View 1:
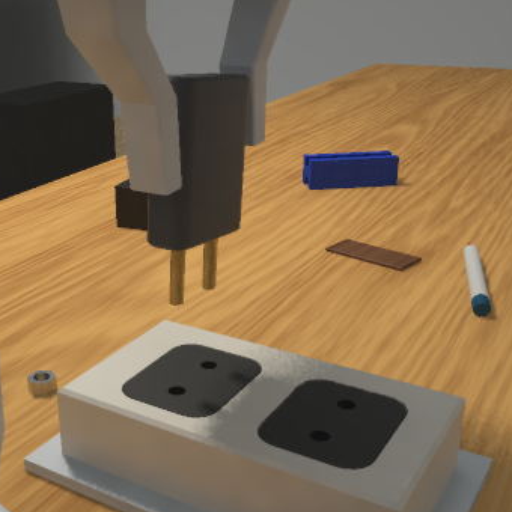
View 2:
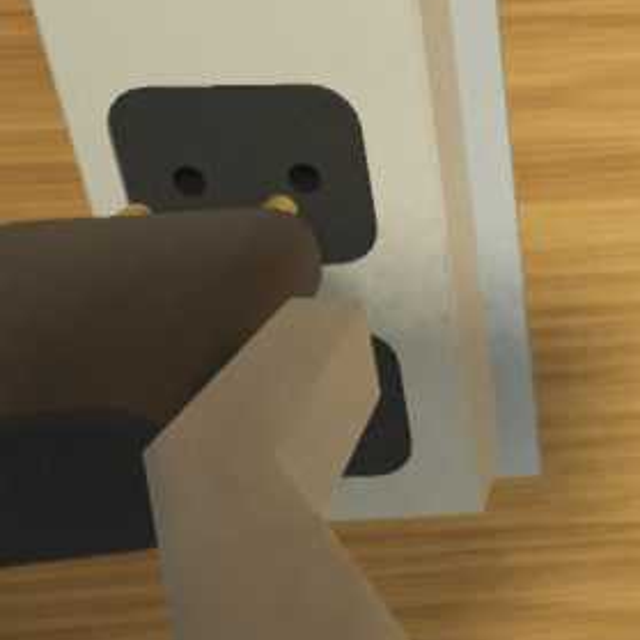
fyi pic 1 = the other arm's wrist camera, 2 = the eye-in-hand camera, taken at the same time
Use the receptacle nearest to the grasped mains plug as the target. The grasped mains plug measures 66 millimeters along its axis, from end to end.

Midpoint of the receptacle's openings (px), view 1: (193, 377)
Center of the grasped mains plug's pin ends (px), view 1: (193, 296)
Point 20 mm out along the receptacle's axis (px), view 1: (192, 319)
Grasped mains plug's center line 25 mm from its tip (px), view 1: (196, 216)
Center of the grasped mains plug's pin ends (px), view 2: (211, 212)
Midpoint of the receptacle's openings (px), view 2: (247, 180)
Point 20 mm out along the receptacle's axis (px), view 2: (191, 222)
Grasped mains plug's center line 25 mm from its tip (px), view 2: (138, 285)
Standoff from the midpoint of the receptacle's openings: 24.9 mm
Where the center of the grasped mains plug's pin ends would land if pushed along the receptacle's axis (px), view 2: (277, 160)
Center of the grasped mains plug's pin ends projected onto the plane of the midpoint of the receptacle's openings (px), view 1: (193, 367)

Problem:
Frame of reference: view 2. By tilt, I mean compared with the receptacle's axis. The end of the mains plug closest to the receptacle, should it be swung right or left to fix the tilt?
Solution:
It should be swung right.

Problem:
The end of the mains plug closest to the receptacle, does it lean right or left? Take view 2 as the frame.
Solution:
It leans left.

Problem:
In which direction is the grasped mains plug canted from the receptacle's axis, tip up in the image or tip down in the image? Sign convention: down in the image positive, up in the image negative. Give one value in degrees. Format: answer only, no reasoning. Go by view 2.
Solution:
0

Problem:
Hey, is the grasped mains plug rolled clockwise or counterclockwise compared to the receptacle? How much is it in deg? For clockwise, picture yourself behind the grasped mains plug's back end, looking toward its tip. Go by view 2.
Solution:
0°

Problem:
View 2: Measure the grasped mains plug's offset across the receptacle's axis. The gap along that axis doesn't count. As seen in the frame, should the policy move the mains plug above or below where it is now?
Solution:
Below

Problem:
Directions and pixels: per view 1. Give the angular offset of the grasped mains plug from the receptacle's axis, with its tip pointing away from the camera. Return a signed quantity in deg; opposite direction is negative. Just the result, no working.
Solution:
-5

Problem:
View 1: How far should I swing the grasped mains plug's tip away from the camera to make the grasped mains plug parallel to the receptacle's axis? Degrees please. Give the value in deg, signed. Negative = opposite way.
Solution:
5
